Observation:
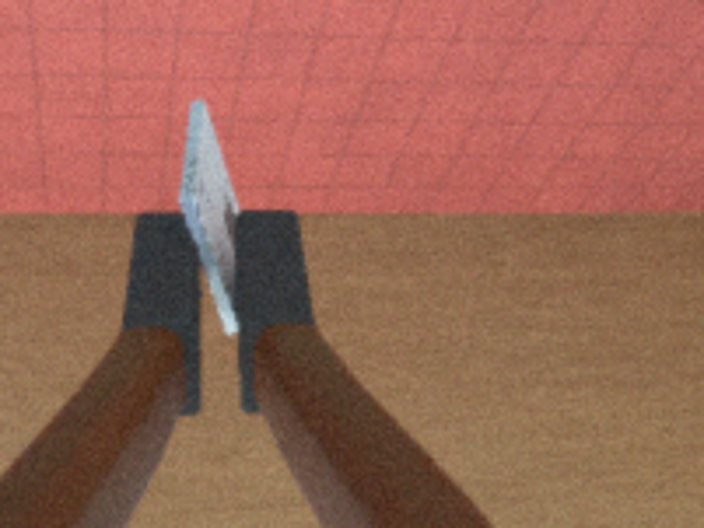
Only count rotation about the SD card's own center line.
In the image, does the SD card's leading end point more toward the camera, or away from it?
Away
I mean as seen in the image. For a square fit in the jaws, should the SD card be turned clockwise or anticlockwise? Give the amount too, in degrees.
Clockwise, 15.1°
